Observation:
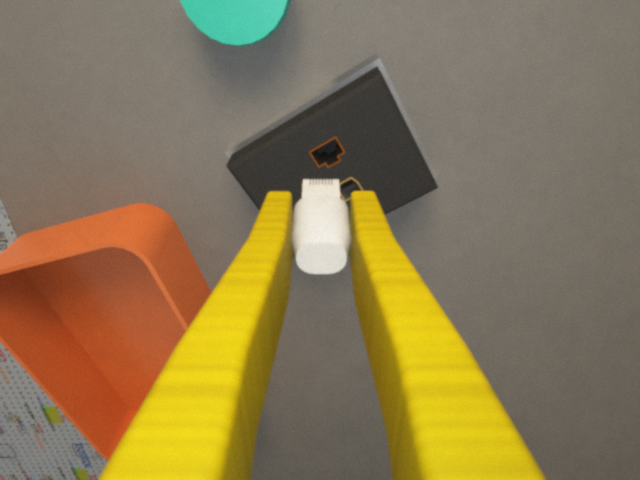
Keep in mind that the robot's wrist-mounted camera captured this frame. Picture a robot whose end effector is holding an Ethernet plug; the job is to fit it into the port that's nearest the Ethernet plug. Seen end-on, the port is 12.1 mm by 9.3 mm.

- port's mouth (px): (327, 152)
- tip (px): (320, 187)
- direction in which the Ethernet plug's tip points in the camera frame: [0.00, -0.60, 0.80]
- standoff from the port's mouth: 45.3 mm
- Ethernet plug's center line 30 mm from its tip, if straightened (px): (320, 233)
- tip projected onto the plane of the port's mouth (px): (320, 143)
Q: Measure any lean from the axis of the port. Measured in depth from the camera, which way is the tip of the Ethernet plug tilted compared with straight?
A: Toward the camera
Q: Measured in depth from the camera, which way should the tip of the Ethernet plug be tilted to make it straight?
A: Away from the camera
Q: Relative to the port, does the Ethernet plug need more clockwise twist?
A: No.
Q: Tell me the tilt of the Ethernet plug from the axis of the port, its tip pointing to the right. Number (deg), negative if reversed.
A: -0.1
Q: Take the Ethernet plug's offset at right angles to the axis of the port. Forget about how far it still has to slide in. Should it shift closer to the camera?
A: No
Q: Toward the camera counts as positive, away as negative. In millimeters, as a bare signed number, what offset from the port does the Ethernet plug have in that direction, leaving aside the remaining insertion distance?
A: 4.0
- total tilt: 6.3 deg
